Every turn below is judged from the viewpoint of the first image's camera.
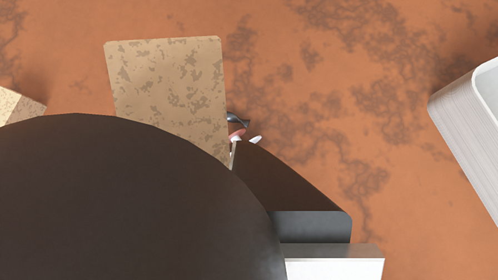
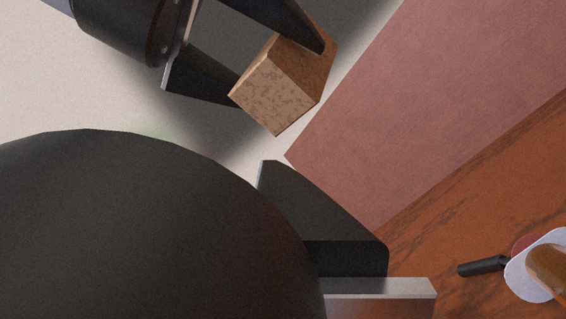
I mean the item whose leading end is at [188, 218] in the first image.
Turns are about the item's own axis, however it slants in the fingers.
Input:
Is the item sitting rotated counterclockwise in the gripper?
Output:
yes
